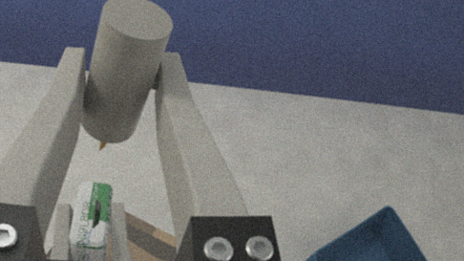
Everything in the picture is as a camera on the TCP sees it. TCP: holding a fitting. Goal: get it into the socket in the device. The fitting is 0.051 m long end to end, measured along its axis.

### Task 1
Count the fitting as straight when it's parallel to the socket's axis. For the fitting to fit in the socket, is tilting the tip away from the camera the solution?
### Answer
No

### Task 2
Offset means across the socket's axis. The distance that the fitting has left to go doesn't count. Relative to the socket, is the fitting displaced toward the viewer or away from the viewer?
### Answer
Toward the viewer

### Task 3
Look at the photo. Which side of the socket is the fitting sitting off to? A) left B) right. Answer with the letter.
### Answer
B

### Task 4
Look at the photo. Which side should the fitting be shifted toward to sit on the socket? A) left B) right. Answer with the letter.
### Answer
A

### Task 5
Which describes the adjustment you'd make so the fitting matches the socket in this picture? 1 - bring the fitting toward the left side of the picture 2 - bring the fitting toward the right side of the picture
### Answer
1

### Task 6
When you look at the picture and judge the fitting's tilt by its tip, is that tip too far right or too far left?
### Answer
The tip is too far left.

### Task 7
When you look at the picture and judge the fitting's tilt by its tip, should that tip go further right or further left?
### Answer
The tip should go further right.
